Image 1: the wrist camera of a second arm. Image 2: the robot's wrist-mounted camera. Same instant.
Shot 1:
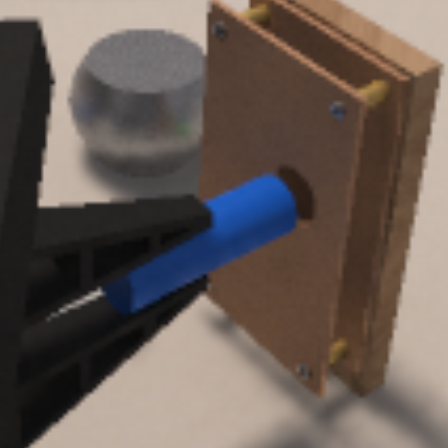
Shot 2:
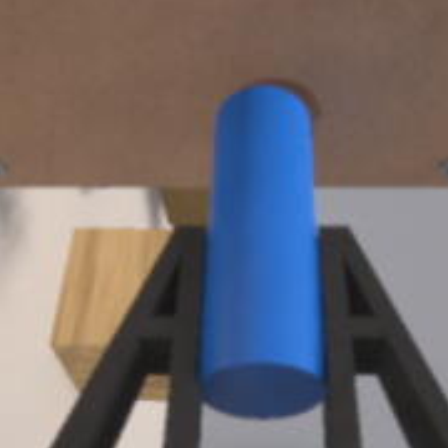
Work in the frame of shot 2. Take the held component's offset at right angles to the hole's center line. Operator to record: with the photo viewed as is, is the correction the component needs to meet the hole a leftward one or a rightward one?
Rightward

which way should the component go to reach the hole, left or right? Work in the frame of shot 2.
right

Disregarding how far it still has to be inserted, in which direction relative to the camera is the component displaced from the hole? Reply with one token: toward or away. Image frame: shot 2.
toward

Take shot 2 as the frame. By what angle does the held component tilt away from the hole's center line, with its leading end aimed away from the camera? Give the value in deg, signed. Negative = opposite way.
0.0
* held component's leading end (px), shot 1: (276, 203)
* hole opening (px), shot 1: (293, 195)
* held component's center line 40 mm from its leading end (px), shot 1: (135, 271)
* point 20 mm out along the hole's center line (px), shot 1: (227, 228)
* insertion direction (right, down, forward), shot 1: [0.75, -0.31, 0.58]
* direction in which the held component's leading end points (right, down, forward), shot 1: [0.75, -0.30, 0.59]
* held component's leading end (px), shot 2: (262, 124)
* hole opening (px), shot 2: (274, 116)
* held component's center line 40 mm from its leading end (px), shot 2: (262, 351)
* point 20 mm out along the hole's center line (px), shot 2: (273, 210)
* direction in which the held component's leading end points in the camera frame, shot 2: [0.00, -0.80, 0.60]
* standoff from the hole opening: 4 mm
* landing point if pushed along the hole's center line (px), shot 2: (262, 108)
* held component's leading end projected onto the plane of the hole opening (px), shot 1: (288, 197)

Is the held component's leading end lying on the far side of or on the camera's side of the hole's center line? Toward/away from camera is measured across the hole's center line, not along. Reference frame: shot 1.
far side
